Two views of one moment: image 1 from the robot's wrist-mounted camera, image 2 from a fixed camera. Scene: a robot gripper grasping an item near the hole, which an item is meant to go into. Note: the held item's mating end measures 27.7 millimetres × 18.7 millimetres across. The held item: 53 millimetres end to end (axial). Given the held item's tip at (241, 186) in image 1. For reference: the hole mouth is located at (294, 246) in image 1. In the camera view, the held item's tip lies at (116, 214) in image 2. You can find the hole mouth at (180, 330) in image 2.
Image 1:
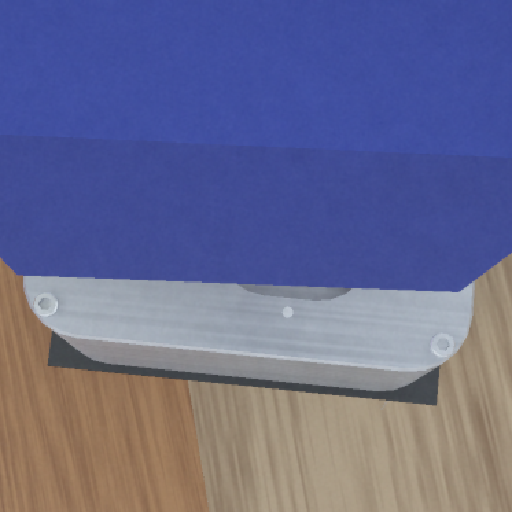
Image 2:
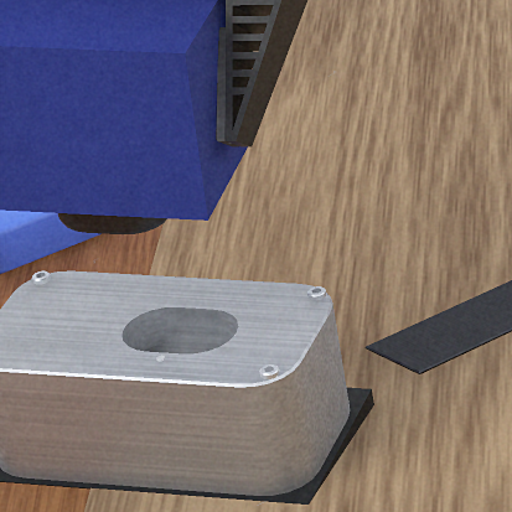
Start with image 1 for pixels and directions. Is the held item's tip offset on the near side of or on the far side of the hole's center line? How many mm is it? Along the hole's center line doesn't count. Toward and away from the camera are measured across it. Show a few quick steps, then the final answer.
Image 1: tip at (241, 186), hole at (294, 246)
Image 2: tip at (116, 214), hole at (180, 330)
Let g be the gap along the axis, d the offset away from image 1's camera, and s the offset to the right in image 1
s ≈ -9.4 mm
In image 1 it looks 7.0 mm out along the axis: 0.3 g + 0.95 d + 0.1 s = 7.0
In image 2 it looks 30.1 mm out along the axis: 0.86 g + 0.47 d - 0.22 s = 30.1
Solving: g = 33.9 mm, d = -2.3 mm
=> 2.3 mm to the near side

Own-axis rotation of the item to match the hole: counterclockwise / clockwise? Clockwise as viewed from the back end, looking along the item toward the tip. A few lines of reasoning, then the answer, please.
Across its tip, its midline runs from (152, 182) to (330, 190)
Matched to the hole, that would run from (153, 176) to (329, 196)
So it's rolled about 4° counterclockwise
=> clockwise

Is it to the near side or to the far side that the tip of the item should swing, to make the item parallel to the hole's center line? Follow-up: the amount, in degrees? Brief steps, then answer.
If it were straight, the item would be seen about 21° from end-on
It's seen about 21° from end-on
Its back end leans 21 - 21 = 0°
=> 0 deg

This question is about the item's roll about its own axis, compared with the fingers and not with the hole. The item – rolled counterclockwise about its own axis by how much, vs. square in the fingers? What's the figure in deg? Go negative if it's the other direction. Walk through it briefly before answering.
Across its tip, its midline runs from (152, 182) to (330, 190)
Square in the fingers, that would run from (152, 182) to (330, 190)
So it's rolled about 0°
=> 0

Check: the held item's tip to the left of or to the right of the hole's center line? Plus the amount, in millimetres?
9.4 mm left

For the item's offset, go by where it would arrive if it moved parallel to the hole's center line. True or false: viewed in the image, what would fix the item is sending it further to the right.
True
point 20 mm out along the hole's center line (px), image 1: (301, 209)
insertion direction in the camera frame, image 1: [0.00, 0.09, 1.00]
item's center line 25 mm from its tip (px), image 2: (101, 122)
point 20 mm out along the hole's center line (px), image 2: (166, 260)
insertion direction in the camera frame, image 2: [0.09, 0.85, 0.52]
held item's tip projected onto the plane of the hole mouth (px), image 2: (140, 333)
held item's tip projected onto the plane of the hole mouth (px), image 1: (243, 254)

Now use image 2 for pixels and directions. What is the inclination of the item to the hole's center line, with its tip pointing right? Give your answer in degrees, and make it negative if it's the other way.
-2
